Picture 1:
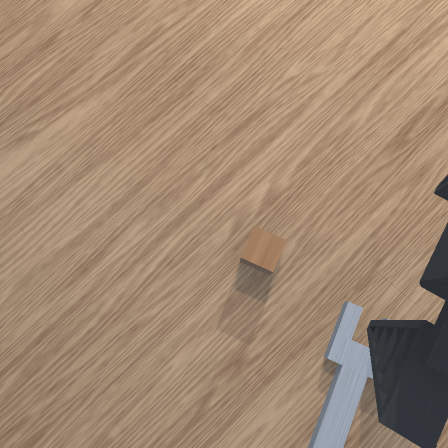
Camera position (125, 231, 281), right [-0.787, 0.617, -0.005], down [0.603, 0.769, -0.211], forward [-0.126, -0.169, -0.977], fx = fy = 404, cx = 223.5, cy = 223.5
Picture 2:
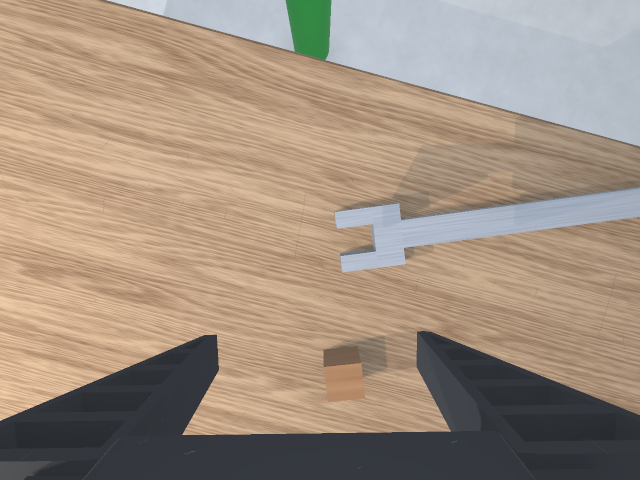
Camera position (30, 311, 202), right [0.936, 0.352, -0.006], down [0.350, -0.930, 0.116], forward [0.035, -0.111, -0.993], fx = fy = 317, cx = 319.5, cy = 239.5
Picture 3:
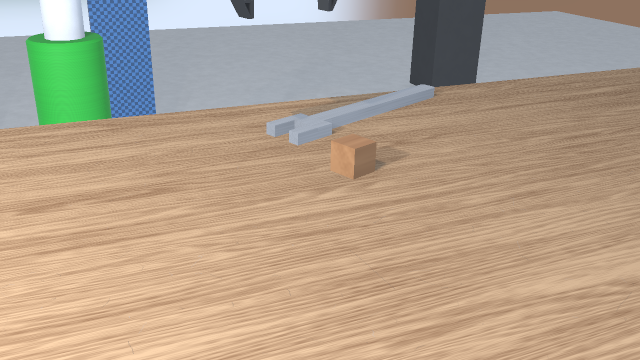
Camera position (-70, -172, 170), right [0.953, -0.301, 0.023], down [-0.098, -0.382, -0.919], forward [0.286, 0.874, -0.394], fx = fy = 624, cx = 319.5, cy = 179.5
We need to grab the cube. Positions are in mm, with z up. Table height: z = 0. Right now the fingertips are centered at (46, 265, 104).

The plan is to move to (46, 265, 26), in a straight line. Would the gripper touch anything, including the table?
No.

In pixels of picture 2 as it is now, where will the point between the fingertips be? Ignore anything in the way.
(319, 287)

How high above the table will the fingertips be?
26 mm

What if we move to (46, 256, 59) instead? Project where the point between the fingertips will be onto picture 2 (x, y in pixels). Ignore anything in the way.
(311, 324)

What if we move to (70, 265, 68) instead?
(368, 331)

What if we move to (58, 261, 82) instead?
(343, 347)
